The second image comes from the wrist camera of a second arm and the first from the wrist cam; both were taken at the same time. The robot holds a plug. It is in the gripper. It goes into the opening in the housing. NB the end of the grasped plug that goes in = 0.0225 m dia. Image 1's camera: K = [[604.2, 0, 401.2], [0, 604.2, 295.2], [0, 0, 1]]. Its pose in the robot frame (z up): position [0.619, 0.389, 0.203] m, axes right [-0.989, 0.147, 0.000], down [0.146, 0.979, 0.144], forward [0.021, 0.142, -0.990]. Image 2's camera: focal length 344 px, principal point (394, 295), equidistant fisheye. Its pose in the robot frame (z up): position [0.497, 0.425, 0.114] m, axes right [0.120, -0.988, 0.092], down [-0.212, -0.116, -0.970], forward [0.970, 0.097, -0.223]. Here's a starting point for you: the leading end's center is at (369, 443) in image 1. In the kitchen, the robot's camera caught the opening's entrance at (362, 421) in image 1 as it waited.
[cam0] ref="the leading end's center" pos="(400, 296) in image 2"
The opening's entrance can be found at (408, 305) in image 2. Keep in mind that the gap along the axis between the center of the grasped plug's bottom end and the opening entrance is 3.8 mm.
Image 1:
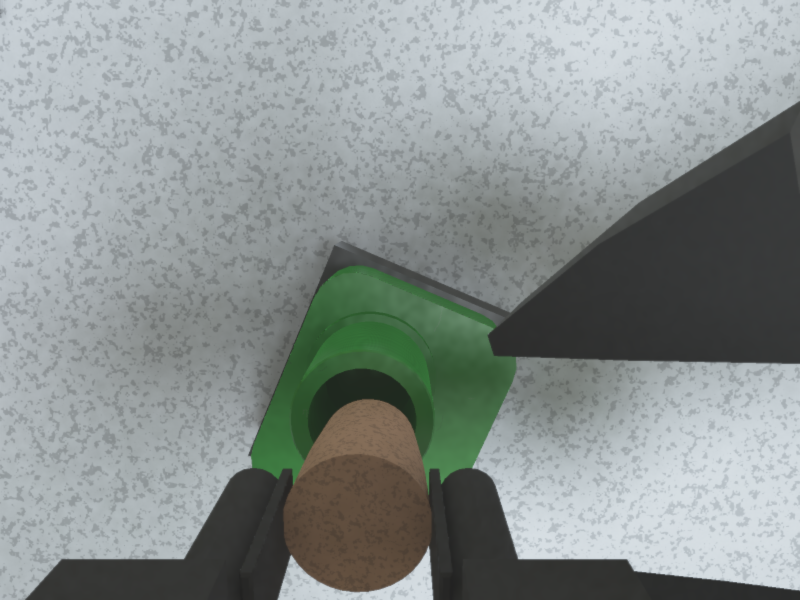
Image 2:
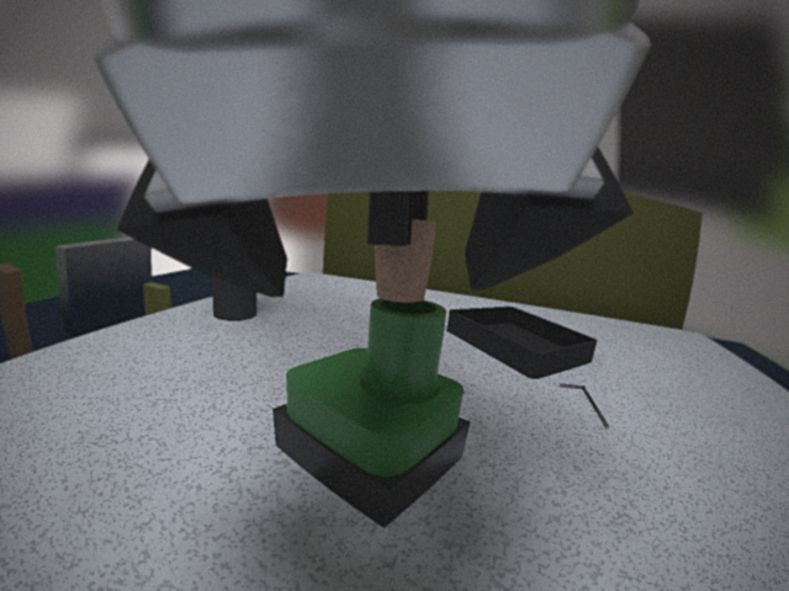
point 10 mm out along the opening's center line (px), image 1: (358, 438)
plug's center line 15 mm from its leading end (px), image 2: (403, 259)
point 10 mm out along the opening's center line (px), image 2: (411, 282)
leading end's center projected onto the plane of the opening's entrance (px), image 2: (399, 305)
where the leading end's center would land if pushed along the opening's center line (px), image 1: (370, 436)

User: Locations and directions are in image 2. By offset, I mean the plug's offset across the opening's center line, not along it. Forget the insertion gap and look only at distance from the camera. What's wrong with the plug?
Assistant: Too close to the camera.

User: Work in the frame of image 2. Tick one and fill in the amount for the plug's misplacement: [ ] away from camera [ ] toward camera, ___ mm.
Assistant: Toward camera, 0.9 mm

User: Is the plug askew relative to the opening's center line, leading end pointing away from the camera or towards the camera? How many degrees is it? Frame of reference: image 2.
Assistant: towards, 1°

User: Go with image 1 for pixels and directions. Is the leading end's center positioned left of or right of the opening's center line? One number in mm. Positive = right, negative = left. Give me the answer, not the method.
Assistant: 2.2

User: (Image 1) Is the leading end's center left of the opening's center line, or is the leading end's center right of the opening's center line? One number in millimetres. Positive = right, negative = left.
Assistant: 2.2

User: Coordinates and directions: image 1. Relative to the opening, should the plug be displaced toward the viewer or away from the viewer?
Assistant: Toward the viewer

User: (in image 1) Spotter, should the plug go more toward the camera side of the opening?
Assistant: Yes
